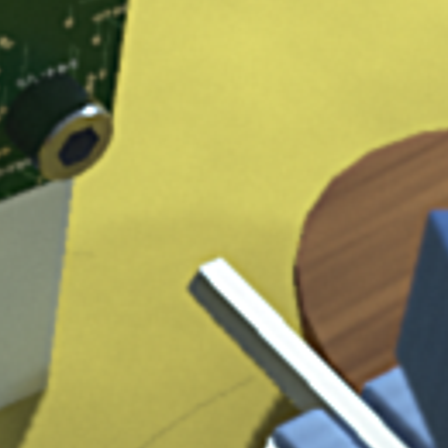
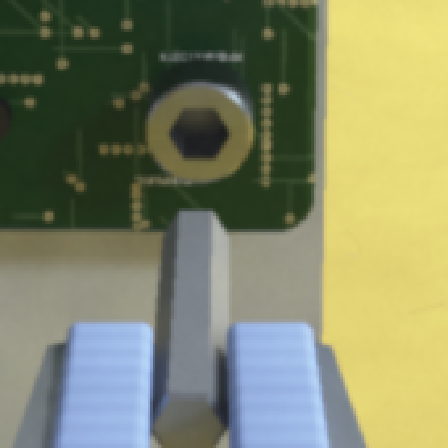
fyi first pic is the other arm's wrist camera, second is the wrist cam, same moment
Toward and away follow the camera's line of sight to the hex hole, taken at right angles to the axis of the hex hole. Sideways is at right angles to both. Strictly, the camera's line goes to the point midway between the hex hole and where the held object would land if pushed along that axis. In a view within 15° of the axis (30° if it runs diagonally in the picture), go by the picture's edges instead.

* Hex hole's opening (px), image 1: (78, 146)
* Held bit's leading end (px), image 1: (205, 277)
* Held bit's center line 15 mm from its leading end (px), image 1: (285, 360)
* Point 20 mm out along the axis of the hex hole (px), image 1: (171, 243)
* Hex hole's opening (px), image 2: (199, 134)
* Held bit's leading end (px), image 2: (195, 235)
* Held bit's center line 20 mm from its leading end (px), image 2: (191, 336)
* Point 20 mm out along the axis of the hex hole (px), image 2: (196, 207)
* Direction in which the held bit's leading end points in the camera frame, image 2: [0.02, -0.21, 0.98]
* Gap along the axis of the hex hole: 26.7 mm
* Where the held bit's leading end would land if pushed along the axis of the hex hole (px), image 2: (199, 133)
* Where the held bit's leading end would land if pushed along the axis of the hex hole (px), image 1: (78, 146)

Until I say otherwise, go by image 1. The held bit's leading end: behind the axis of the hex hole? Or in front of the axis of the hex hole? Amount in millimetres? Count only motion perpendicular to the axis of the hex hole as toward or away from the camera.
0.1 mm in front
